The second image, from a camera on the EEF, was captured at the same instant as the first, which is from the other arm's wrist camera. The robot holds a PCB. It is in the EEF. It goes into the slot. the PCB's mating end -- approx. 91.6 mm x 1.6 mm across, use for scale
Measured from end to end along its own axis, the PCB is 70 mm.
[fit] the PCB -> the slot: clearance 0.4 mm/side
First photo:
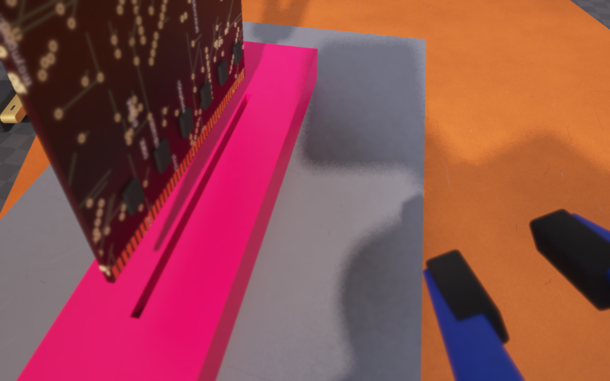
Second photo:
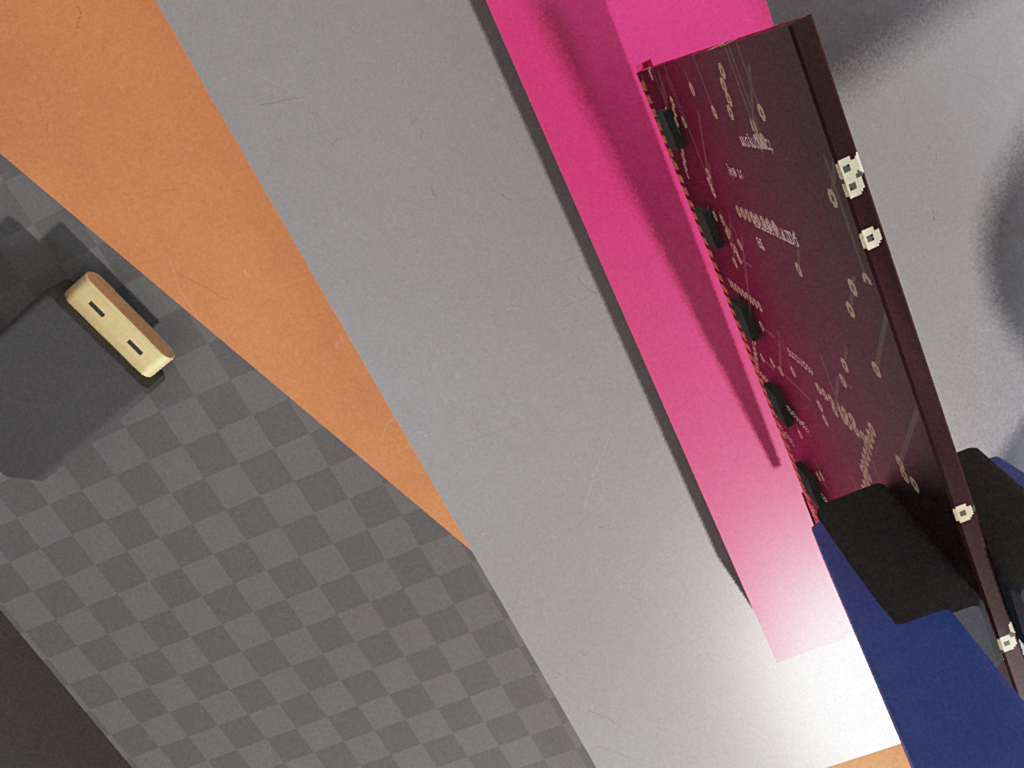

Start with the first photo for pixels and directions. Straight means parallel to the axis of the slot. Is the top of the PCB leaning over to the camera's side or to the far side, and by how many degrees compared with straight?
To the far side, 2 degrees.
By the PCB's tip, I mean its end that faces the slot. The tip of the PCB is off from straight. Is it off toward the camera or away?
toward
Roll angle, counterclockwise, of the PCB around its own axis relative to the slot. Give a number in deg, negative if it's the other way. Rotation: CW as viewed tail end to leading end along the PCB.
0
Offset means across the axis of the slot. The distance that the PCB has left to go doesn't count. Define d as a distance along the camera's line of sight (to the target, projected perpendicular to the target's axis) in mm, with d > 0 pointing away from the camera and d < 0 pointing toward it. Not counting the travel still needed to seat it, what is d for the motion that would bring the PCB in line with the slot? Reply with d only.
-1.0
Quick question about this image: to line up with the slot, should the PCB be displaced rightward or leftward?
It should be displaced rightward.
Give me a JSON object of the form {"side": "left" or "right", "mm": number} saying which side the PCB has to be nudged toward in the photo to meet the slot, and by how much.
{"side": "right", "mm": 1.2}
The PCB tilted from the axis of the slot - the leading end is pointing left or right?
Left
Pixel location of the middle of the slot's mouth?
x=205, y=179
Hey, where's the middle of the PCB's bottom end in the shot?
x=194, y=151
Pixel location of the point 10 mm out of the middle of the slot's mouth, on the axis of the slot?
x=199, y=154
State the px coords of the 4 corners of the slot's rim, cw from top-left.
x=244, y=95, x=251, y=96, x=142, y=313, x=132, y=311
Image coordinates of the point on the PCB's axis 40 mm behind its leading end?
x=171, y=10
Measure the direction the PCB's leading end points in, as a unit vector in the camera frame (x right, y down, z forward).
[-0.05, 0.72, 0.69]
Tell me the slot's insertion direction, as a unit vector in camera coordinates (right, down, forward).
[0.00, 0.68, 0.73]
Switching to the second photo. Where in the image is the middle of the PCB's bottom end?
x=752, y=350
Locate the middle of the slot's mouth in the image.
x=744, y=327
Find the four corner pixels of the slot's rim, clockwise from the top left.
x=639, y=75, x=654, y=68, x=829, y=529, x=817, y=534
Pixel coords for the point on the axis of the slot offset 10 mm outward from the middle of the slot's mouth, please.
x=760, y=347
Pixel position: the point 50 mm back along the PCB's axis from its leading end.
x=886, y=484
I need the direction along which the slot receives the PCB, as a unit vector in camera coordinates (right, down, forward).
[0.01, -0.38, 0.92]
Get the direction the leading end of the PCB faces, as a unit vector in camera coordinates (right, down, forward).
[0.00, -0.31, 0.95]
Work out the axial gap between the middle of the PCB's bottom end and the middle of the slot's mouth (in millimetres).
10.6 mm
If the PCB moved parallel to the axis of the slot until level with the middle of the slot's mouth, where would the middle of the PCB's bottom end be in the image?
x=735, y=329
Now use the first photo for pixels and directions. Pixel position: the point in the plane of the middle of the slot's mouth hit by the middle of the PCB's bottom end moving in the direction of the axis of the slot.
x=201, y=177
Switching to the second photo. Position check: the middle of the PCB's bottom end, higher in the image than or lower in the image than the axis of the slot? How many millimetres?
Lower, 0.4 mm
